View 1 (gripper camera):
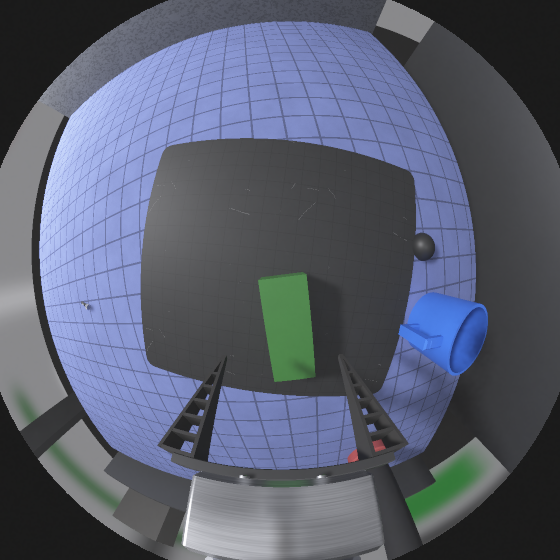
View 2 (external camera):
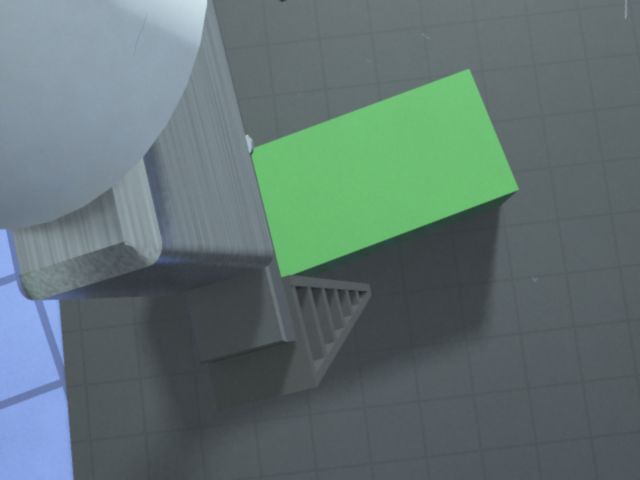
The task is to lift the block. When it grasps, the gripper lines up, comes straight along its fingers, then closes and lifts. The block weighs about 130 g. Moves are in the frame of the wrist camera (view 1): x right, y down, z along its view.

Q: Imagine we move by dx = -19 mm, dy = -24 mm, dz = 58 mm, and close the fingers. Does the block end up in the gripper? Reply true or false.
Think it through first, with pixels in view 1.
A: Open fingertips: (223, 312) and (305, 312)
Their height above the table: 11 mm
Way in: a finger hits the block at (307, 327).
Answer: false
